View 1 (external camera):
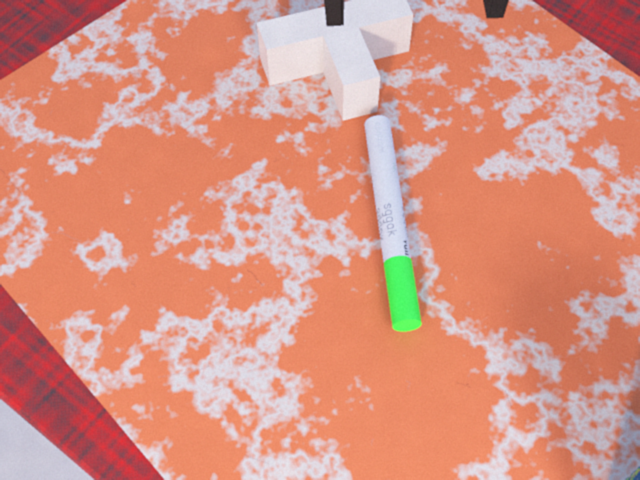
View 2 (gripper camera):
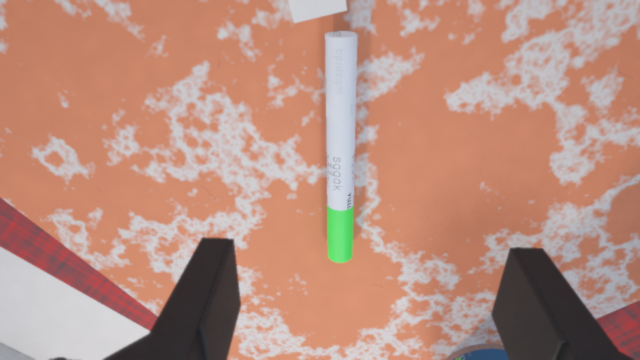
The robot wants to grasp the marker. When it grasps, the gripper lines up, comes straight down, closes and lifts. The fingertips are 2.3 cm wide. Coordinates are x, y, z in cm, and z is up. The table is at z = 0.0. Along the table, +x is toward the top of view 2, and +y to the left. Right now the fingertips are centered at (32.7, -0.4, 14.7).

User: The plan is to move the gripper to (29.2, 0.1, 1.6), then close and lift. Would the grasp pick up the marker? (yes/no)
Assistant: no

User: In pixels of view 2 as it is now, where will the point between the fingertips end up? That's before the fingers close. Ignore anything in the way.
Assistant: (342, 164)

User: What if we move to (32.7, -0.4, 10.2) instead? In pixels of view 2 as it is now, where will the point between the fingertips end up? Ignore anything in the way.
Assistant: (360, 189)
